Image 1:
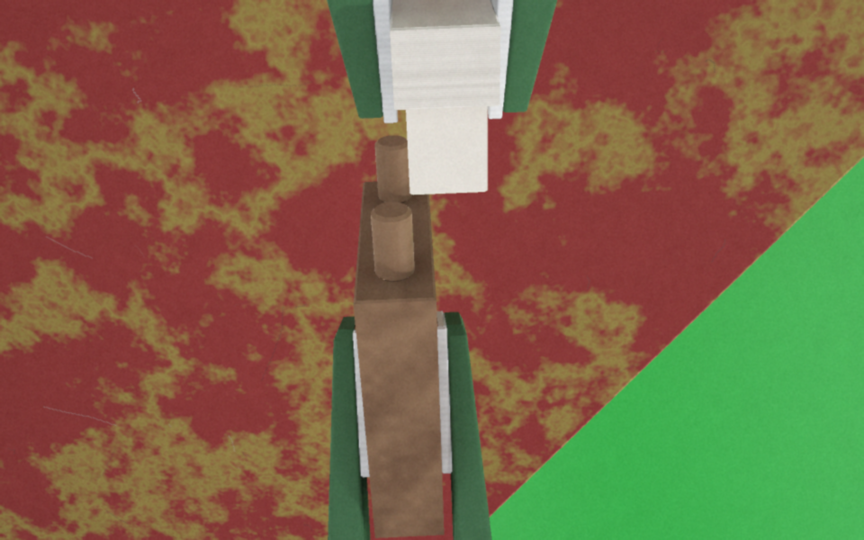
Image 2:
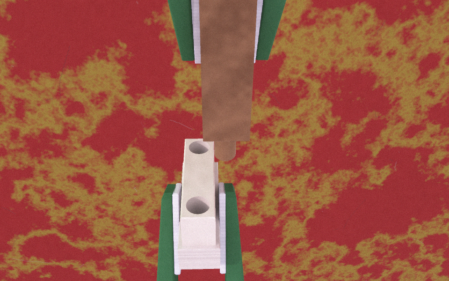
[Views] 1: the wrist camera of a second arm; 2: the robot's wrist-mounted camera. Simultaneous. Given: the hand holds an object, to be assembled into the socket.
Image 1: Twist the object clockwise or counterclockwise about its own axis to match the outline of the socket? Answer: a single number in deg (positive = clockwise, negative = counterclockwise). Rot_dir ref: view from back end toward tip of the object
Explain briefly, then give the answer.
Across its tip, its midline runs from (373, 173) to (409, 171)
Matched to the socket, that would run from (373, 173) to (409, 171)
So it's rolled about 0°
Final answer: 0
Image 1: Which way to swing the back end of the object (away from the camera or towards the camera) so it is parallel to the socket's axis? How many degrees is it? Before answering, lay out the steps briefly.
Tip at (391, 172)
50 mm back along its center line: (404, 391)
If it were straight, that would be at (404, 391)
The difference has a component of 0.0 px towards the camera
At about 3.08 px/mm, that's 0.0 / 3.08 = 0.0 mm
Its back end leans asin(0.0 / 50) = 0° that way
Final answer: 0°
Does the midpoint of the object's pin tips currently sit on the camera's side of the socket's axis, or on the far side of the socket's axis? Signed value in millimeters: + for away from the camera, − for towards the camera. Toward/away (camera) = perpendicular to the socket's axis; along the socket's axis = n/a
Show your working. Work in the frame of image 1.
Image 1: tip at (391, 172), socket at (442, 139)
Image 2: tip at (223, 128), socket at (198, 174)
Let g be the gap along the axis, d the offset away from image 1's camera, and s the offset to the right in image 1
s ≈ -8.8 mm
In image 1 it looks 5.5 mm out along the axis: 0.92 g - 0.39 d - 0.01 s = 5.5
In image 2 it looks 15.3 mm out along the axis: 0.73 g + 0.68 d + 0.03 s = 15.3
Solving: g = 10.7 mm, d = 11.4 mm
Final answer: 11.4
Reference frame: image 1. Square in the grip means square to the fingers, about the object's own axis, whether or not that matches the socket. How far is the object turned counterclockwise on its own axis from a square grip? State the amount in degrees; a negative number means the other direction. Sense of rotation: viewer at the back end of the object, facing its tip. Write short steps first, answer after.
Across its tip, its midline runs from (373, 173) to (409, 171)
Square in the fingers, that would run from (373, 173) to (409, 171)
So it's rolled about 0°
Final answer: 0
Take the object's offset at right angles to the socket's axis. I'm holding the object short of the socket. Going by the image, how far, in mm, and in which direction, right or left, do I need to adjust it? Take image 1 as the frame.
8.8 mm, right
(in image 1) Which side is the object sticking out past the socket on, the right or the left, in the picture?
left
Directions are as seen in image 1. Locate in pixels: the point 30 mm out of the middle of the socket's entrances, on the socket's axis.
(446, 296)
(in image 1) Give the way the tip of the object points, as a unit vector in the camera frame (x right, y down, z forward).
[-0.03, -0.85, -0.52]
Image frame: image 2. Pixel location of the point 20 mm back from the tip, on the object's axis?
(224, 78)
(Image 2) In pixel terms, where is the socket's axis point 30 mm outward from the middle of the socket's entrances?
(195, 100)
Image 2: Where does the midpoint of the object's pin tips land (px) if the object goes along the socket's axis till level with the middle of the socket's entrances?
(223, 152)
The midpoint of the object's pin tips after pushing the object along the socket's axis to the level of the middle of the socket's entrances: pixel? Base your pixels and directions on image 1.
(388, 115)
